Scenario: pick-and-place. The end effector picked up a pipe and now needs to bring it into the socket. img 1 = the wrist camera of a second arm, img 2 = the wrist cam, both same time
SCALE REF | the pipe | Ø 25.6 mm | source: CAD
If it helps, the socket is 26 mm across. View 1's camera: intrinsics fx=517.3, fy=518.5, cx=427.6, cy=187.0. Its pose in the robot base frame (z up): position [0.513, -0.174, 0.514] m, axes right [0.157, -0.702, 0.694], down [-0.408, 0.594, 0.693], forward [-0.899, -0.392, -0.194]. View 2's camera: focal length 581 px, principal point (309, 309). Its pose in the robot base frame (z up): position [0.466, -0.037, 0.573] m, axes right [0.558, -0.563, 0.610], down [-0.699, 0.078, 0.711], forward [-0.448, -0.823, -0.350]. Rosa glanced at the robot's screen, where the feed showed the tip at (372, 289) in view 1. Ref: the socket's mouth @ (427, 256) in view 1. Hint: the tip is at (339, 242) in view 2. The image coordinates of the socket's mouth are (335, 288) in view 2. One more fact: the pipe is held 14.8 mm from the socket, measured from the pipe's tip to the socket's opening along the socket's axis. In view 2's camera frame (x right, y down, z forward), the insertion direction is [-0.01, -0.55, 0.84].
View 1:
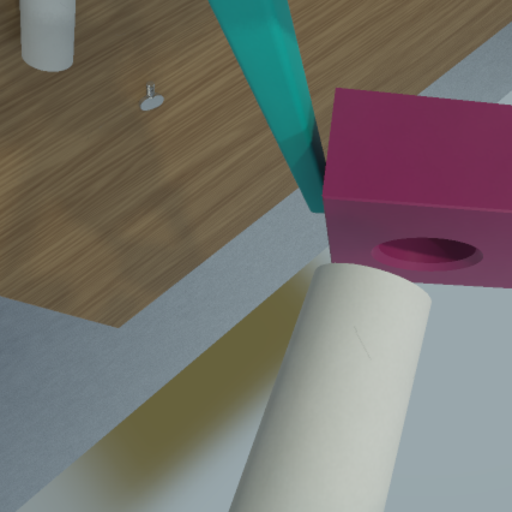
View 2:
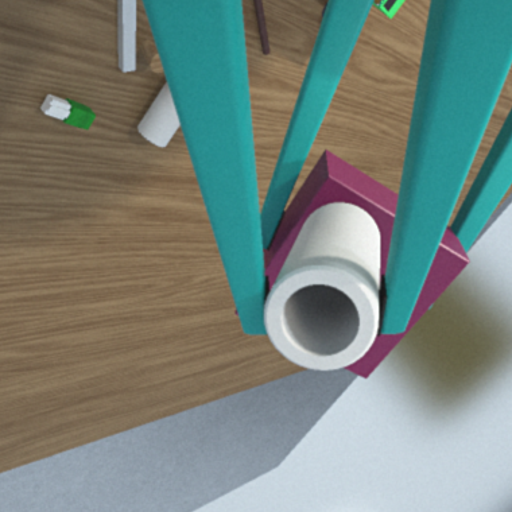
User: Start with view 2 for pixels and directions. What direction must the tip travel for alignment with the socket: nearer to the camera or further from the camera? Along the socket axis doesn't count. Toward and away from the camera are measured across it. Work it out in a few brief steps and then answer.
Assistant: View 2: tip at (339, 242), socket at (335, 288)
View 1: tip at (372, 289), socket at (427, 256)
Let g be the gap along the axis, d the offset away from view 2's camera, and s the offset to the right in view 2
s ≈ 3.1 mm
In view 2 it looks -14.4 mm out along the axis: 0.52 g + 0.85 d - 0.01 s = -14.4
In view 1 it looks 7.3 mm out along the axis: 0.96 g + 0.25 d - 0.16 s = 7.3
Solving: g = 14.9 mm, d = -26.0 mm
Answer: further
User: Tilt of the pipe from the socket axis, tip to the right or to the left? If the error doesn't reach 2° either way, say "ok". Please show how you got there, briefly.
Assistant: Tip at (339, 242)
50 mm back along its center line: (324, 301)
If it were straight, that would be at (351, 334)
The difference has a component of 22.7 px to the left
At about 4.13 px/mm, that's 22.7 / 4.13 = 5.5 mm
Its back end leans asin(5.5 / 50) = 6° that way, so its tip points to the right
Answer: right
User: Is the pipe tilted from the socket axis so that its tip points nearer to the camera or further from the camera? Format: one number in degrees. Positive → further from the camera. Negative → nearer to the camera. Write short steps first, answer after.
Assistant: Tip at (339, 242)
50 mm back along its center line: (324, 301)
If it were straight, that would be at (351, 334)
The difference has a component of 32.3 px nearer to the camera
At about 3.41 px/mm, that's 32.3 / 3.41 = 9.5 mm
Its back end leans asin(9.5 / 50) = 11° that way, so its tip points further from the camera
Answer: 11
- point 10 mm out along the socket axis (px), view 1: (426, 293)
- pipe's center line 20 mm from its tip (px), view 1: (344, 386)
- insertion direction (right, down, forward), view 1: [0.03, -0.91, 0.42]
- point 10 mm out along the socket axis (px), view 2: (337, 303)
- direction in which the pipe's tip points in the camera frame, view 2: [0.12, -0.39, 0.91]
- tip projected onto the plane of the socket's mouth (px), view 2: (337, 222)
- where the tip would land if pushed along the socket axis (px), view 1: (377, 223)
